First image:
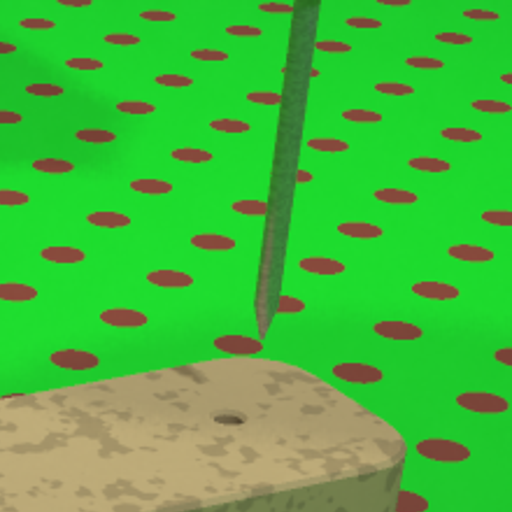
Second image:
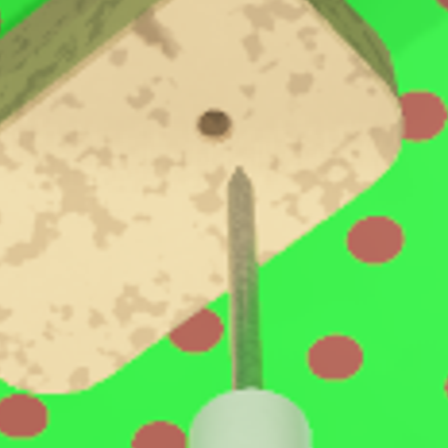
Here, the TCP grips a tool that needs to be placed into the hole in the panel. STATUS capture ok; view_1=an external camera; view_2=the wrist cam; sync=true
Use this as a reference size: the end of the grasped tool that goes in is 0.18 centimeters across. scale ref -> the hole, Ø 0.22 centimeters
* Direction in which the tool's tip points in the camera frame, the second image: [-0.01, -0.38, 0.93]
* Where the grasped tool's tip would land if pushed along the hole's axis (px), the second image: (236, 116)
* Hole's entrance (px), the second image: (213, 126)
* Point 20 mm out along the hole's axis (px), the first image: (263, 164)
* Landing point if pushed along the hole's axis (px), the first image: (250, 415)

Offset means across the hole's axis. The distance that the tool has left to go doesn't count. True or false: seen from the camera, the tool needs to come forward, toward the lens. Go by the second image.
False

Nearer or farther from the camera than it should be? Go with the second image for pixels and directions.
nearer
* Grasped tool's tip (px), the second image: (239, 166)
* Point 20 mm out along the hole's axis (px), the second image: (219, 304)
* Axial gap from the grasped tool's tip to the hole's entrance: 6.3 mm

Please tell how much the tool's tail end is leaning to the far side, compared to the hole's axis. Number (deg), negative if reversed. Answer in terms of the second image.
-1.1
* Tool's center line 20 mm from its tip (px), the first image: (297, 76)
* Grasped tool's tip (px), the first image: (261, 339)
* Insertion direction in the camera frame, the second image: [-0.02, -0.40, 0.92]
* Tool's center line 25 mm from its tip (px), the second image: (248, 409)
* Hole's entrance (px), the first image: (228, 417)

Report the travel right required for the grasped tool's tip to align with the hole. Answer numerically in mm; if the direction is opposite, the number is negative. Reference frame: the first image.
-1.6

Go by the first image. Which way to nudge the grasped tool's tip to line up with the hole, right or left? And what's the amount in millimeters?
Left, 1.6 mm
